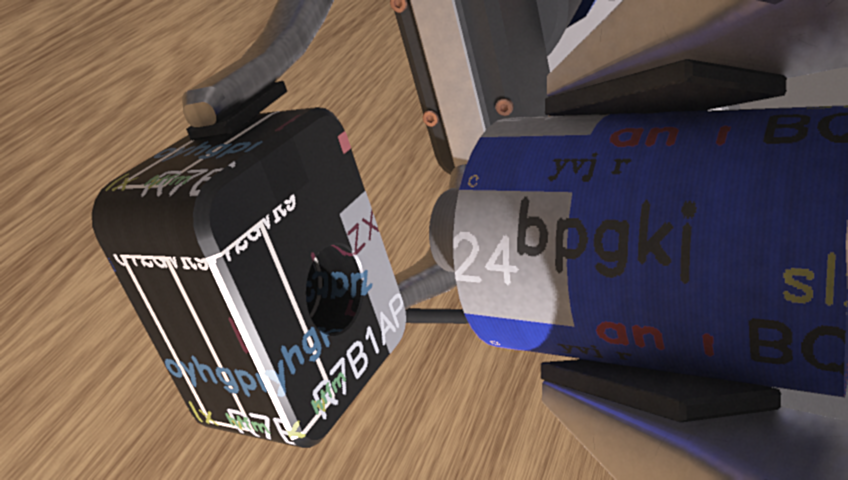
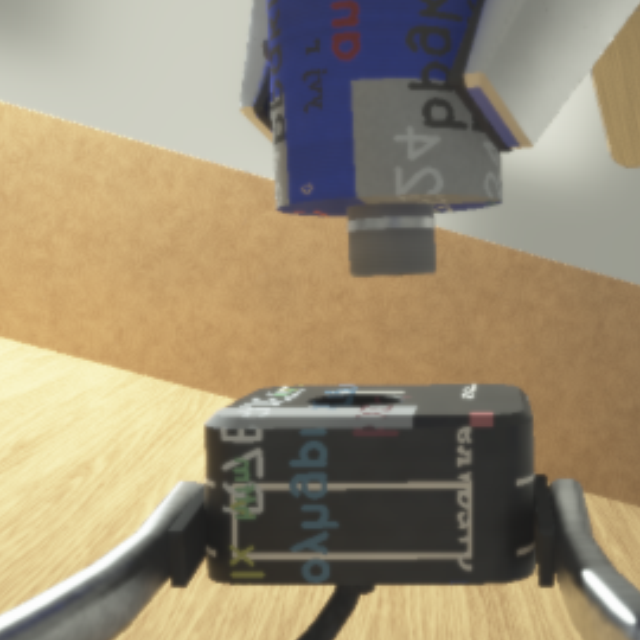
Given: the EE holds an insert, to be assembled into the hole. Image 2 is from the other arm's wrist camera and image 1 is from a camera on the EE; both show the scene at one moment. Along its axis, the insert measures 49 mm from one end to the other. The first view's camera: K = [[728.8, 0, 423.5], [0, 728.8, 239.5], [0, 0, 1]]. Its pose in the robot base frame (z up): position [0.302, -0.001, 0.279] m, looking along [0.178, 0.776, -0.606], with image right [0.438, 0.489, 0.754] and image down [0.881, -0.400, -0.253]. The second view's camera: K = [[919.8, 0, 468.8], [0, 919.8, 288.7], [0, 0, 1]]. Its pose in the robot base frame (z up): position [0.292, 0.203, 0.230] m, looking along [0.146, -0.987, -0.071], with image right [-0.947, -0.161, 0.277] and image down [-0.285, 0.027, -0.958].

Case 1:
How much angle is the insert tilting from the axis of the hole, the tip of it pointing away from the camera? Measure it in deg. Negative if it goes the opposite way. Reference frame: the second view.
-1
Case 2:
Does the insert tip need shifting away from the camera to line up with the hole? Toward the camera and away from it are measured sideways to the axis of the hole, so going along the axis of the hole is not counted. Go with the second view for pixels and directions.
Yes
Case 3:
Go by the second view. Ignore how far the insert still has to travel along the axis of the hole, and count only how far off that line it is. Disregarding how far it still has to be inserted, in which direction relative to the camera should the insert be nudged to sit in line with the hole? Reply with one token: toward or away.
away
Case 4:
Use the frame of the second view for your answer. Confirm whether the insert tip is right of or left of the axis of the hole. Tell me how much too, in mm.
Right, 5.5 mm
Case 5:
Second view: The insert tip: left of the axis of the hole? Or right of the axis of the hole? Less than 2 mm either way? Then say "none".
Right
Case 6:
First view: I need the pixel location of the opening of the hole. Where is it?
[336, 289]
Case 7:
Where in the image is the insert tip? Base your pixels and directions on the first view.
[449, 229]
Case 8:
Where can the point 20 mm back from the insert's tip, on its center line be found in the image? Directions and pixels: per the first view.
[586, 237]
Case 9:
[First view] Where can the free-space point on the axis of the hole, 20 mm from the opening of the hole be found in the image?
[451, 296]
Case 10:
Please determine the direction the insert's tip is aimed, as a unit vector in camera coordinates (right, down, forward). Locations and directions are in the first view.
[-0.85, -0.05, 0.53]
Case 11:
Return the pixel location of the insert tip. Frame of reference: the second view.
[393, 275]
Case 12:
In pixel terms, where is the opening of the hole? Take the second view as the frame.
[356, 400]
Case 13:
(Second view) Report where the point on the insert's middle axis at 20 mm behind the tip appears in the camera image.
[387, 128]
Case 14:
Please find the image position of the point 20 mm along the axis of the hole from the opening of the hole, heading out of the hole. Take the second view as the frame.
[353, 261]
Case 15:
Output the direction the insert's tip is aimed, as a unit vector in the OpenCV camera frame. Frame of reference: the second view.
[0.04, 1.00, 0.00]
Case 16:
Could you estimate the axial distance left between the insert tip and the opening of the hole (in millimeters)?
18.0 mm
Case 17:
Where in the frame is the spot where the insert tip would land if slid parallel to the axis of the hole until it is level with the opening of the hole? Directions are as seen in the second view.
[395, 407]
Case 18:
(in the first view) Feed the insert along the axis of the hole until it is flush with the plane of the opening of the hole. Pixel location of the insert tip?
[348, 228]
